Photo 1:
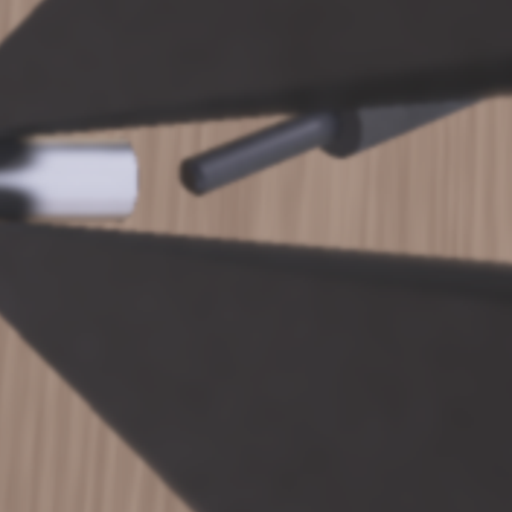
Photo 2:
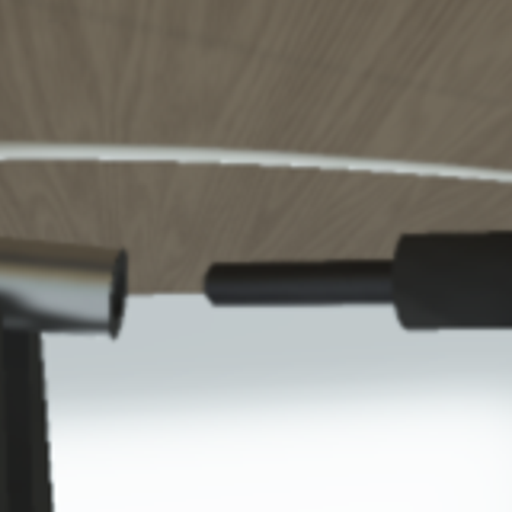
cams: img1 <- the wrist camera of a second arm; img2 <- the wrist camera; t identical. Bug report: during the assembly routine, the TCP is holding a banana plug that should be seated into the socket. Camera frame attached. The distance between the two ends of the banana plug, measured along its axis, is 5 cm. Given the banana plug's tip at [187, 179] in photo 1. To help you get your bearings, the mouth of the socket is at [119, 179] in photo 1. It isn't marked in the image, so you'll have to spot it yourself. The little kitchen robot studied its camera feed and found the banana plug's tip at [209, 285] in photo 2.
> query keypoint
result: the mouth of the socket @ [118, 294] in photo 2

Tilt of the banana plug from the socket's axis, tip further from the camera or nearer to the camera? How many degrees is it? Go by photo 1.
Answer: nearer, 7°
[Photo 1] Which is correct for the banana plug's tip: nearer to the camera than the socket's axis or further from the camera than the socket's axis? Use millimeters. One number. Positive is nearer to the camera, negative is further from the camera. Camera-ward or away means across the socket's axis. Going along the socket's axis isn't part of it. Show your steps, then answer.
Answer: Photo 1: tip at [187, 179], socket at [119, 179]
Photo 2: tip at [209, 285], socket at [118, 294]
Let g be the gap along the axis, d the offset away from photo 1's camera, and s the offset downward in photo 1
s ≈ 0.0 mm
In photo 1 it looks 6.5 mm out along the axis: 0.92 g - 0.4 d = 6.5
In photo 2 it looks -1.6 mm across the axis (down is positive): -1.0 d - 0.05 s = -1.6
Solving: g = 7.8 mm, d = 1.6 mm
=> -1.6
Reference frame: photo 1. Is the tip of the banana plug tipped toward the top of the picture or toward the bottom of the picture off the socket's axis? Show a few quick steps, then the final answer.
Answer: Tip at [187, 179]
20 mm back along its center line: [346, 115]
If it were straight, that would be at [371, 179]
The difference has a component of 64.8 px toward the top of the picture
At about 9.8 px/mm, that's 64.8 / 9.8 = 6.6 mm
Its tail end leans asin(6.6 / 20) = 19° that way, so its tip points toward the bottom of the picture
=> down
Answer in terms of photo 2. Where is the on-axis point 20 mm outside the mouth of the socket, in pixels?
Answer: [346, 316]
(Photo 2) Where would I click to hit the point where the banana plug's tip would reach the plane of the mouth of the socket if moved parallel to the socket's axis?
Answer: [120, 276]
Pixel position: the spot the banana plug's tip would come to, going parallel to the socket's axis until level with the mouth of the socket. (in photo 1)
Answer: [112, 179]
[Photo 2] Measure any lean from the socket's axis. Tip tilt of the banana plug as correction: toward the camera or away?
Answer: As correction, the tip should be tilted 20° toward the camera.
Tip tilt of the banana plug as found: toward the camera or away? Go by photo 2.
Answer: As found, the tip is tilted 20° away from the camera.
